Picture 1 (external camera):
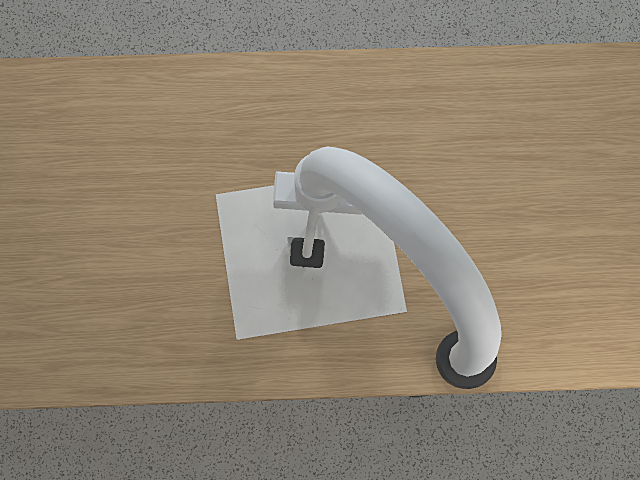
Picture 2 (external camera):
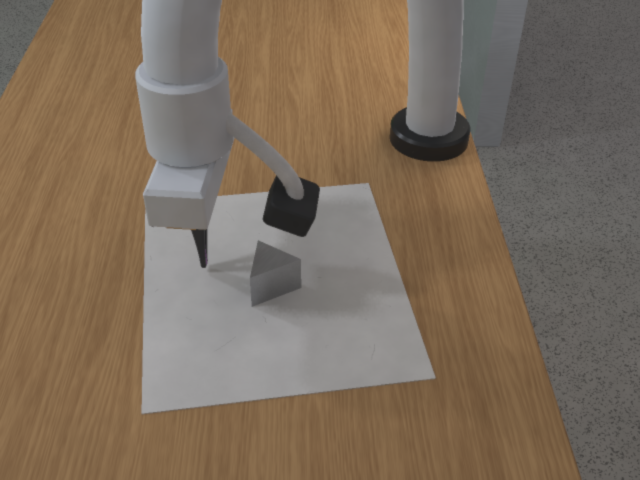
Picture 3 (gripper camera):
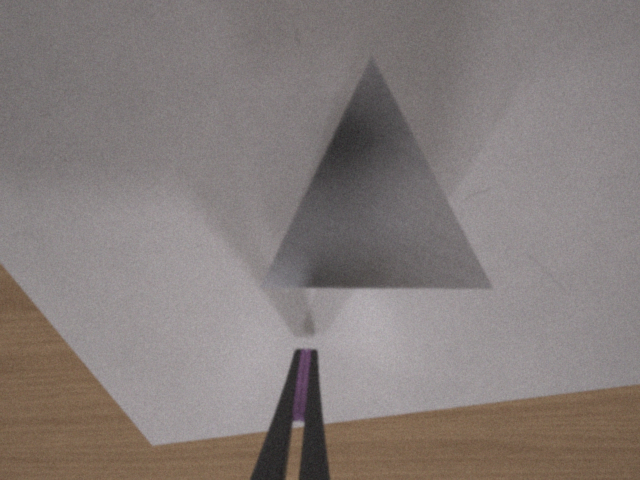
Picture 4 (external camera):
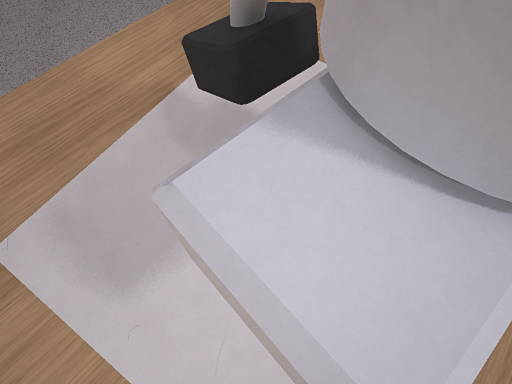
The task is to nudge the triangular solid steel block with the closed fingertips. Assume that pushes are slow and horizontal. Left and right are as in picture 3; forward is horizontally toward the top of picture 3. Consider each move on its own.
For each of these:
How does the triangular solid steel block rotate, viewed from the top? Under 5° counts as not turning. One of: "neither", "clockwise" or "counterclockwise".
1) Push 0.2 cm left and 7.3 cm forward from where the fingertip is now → clockwise
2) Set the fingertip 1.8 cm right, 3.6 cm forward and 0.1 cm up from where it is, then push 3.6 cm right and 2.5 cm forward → counterclockwise
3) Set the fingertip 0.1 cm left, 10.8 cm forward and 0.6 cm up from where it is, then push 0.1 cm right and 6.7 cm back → counterclockwise
